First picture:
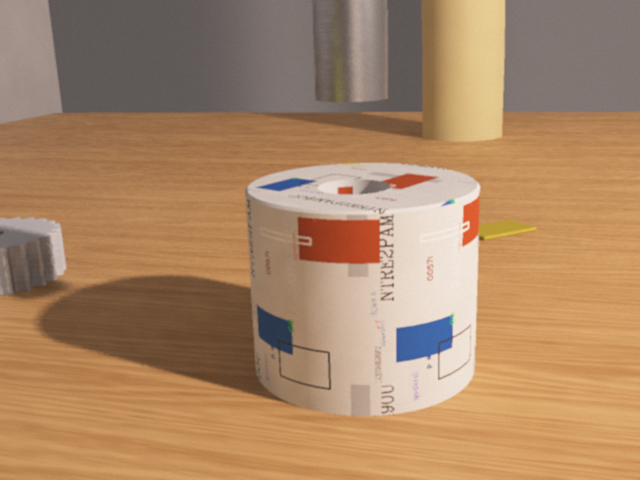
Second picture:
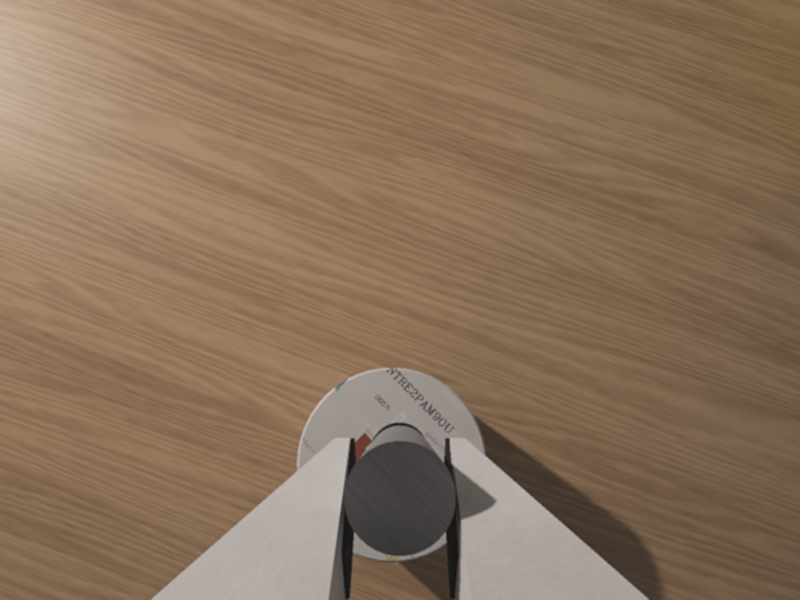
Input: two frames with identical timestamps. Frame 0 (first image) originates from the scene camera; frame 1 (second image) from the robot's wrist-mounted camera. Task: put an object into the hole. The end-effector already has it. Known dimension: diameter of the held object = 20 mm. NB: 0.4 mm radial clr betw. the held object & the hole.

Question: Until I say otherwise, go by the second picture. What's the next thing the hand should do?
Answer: It's lined up and straight, so push it straight in.
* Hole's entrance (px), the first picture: [354, 186]
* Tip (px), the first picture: [351, 98]
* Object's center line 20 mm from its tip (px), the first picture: [350, 23]
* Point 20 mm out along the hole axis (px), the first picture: [352, 116]
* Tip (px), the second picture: [400, 457]
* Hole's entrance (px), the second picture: [399, 451]
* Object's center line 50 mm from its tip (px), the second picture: [400, 473]
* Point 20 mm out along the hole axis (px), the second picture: [399, 456]
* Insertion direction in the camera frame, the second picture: [0.00, 0.16, 0.99]
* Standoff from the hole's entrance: 24.8 mm
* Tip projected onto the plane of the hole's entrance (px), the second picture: [400, 452]
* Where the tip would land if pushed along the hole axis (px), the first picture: [353, 186]
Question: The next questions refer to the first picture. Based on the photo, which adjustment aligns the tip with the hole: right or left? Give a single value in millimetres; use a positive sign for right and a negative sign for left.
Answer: 0.2
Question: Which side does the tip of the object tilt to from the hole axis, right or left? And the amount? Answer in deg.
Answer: 0°
